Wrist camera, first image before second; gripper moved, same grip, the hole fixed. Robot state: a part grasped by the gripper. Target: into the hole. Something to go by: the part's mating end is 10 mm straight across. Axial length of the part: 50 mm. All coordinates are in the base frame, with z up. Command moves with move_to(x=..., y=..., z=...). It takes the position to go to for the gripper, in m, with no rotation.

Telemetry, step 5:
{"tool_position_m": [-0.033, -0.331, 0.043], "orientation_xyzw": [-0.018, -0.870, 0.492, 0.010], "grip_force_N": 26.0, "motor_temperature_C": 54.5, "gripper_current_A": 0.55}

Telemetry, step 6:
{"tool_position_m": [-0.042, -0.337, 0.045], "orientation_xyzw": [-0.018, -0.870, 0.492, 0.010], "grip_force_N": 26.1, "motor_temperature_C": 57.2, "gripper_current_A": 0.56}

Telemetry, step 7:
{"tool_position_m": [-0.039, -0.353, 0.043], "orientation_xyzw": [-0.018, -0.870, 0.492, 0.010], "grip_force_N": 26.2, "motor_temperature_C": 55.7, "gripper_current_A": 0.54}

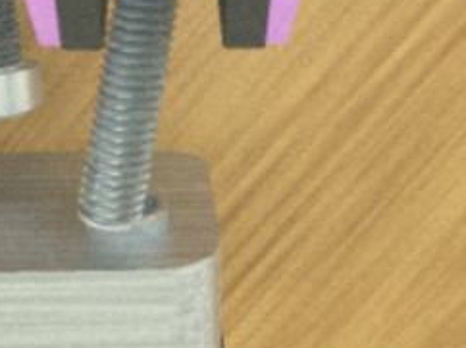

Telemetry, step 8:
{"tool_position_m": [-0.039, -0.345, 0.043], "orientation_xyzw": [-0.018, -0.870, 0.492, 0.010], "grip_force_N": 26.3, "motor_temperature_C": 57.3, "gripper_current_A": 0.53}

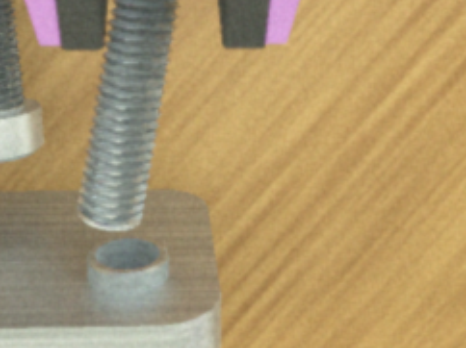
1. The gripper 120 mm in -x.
move_to(x=-0.159, y=-0.345, z=0.043)
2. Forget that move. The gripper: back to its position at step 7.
move_to(x=-0.039, y=-0.353, z=0.043)
